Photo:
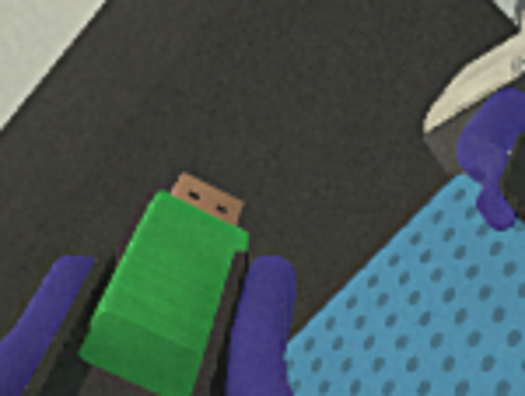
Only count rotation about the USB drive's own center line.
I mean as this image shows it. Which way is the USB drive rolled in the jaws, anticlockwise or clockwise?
Clockwise
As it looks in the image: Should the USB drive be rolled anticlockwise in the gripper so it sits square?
Yes
